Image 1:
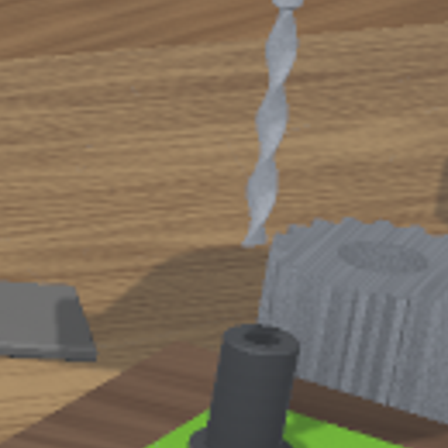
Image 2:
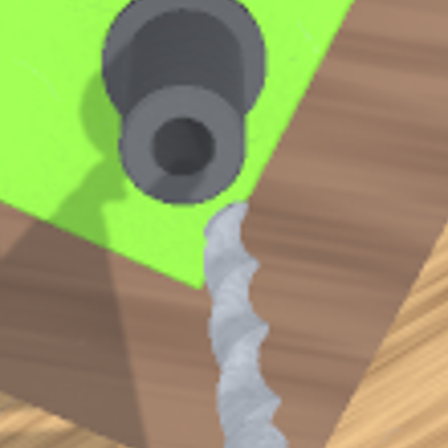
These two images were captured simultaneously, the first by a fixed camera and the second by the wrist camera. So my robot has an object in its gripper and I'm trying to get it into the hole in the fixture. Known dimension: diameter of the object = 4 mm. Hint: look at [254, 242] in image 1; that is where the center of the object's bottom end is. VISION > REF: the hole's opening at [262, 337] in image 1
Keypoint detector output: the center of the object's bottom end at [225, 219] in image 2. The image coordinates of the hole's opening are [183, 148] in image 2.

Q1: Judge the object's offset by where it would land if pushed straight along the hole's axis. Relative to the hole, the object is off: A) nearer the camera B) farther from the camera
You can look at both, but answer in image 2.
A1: A

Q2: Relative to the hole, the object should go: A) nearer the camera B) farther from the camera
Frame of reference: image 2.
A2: B

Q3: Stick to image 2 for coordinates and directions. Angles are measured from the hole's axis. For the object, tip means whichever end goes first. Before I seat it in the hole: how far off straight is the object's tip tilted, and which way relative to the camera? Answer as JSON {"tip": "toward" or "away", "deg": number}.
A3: {"tip": "away", "deg": 3}

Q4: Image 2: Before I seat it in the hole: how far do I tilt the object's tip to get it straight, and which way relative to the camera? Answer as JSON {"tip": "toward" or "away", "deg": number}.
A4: {"tip": "toward", "deg": 3}

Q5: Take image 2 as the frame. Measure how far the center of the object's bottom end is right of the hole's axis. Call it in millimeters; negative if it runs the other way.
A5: 3.2

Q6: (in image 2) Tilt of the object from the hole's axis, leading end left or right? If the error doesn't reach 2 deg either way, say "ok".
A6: Left
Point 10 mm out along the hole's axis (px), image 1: [274, 269]
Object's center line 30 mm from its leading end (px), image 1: [283, 30]
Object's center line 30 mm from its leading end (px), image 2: [251, 419]
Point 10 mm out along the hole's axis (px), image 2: [182, 206]
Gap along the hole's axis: 13.7 mm
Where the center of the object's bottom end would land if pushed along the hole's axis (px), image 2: [223, 139]
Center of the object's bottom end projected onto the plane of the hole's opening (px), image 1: [237, 336]

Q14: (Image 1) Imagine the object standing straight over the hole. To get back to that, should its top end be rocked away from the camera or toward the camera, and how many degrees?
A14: Away from the camera, 3 degrees.

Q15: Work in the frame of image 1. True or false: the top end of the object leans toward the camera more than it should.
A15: True
